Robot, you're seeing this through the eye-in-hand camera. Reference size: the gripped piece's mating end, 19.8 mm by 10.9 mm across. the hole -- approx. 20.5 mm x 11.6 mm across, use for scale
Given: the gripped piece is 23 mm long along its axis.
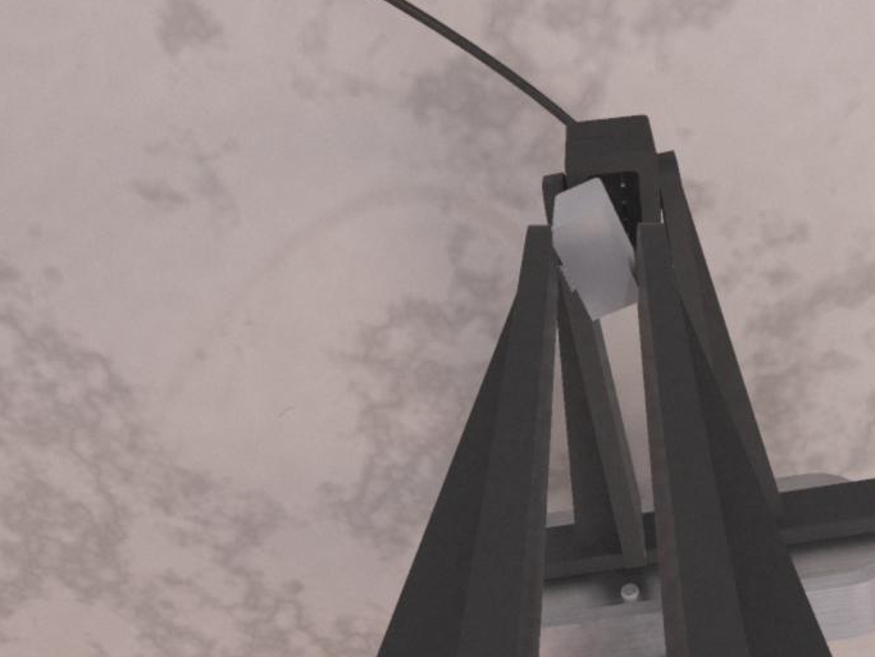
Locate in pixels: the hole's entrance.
(616, 214)
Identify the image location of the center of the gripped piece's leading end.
(594, 224)
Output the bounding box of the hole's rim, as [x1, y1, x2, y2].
[585, 169, 644, 256]
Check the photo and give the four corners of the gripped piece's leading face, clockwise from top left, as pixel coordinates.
(553, 196), (598, 175), (634, 252), (591, 270)
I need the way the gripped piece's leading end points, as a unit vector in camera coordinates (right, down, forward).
[0.00, -0.44, 0.90]
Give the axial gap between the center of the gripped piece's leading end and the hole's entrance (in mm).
2.3
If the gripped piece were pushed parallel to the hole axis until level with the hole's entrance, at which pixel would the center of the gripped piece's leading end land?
(594, 219)
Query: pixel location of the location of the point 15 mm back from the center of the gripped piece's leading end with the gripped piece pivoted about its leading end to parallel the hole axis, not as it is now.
(596, 258)
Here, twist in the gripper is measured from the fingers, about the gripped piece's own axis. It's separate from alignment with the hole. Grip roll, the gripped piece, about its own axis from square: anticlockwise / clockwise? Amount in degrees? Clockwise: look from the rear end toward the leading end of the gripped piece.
24° anticlockwise
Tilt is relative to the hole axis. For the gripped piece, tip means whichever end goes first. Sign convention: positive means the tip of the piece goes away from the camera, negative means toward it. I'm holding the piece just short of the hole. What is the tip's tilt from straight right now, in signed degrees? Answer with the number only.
6
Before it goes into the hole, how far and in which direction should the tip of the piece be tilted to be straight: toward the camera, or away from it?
6° toward the camera
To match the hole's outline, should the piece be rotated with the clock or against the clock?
with
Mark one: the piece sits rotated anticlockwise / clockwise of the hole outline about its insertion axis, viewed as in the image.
anticlockwise
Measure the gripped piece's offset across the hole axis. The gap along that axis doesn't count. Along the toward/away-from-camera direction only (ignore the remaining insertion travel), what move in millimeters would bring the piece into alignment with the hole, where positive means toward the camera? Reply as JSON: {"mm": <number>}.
{"mm": 0.9}
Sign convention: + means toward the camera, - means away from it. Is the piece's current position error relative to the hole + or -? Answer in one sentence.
The error is -.
